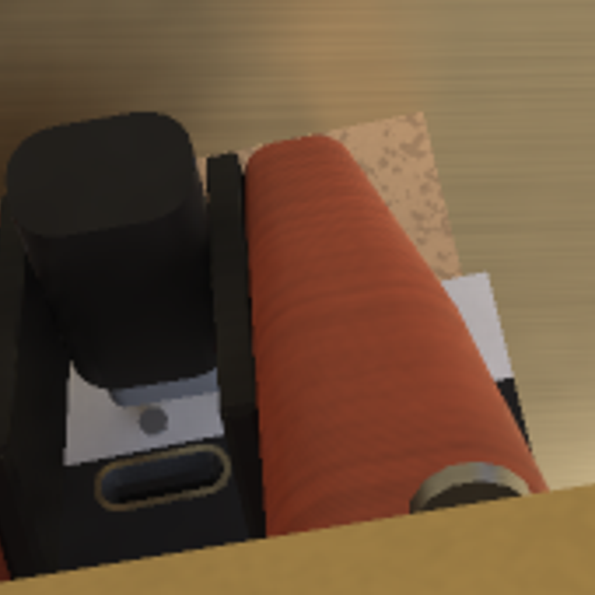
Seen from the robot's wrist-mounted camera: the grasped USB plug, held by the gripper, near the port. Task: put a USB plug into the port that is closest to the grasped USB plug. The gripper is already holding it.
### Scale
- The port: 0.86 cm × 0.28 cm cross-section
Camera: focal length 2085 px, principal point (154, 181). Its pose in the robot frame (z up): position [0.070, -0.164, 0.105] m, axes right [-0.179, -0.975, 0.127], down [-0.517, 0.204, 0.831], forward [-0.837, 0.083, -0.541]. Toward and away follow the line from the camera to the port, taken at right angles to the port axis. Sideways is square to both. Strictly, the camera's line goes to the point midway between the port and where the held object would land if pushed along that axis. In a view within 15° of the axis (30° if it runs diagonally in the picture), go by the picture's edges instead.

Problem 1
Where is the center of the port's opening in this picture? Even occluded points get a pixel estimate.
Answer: (162, 477)

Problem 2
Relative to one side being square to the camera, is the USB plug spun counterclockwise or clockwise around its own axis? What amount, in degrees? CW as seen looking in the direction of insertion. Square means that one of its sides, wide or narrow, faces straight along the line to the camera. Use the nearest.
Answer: 10° clockwise

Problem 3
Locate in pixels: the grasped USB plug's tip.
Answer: (169, 385)

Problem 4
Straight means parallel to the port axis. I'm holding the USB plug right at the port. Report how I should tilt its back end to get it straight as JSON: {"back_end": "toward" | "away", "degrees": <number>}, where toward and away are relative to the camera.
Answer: {"back_end": "toward", "degrees": 2}

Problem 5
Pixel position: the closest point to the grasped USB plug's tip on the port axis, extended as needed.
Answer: (157, 466)

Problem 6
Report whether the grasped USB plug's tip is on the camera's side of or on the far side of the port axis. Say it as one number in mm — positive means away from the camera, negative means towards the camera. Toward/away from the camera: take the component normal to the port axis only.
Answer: 5.3

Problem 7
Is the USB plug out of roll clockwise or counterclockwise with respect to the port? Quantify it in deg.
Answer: 2° clockwise

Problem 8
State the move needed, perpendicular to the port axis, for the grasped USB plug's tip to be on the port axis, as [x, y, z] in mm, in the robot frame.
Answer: [0.0, 1.6, 5.8]

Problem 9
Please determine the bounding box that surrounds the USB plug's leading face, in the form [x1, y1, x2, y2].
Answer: [110, 363, 229, 408]

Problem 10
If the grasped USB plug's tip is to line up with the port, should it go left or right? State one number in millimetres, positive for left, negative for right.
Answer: 2.9

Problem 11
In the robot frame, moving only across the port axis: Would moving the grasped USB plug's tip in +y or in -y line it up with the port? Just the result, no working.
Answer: +y

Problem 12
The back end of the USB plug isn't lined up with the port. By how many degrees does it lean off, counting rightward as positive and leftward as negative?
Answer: +2°

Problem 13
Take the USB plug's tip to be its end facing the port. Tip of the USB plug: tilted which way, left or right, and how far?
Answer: 2° to the left

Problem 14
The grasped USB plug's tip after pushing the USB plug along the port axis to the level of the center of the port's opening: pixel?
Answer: (174, 397)

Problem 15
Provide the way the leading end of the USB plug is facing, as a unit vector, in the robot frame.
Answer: [-1.00, 0.02, 0.04]

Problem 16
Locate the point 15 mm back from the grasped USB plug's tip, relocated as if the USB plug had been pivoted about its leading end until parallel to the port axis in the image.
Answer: (128, 281)

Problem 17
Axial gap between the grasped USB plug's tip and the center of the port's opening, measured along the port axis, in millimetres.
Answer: 1.9 mm
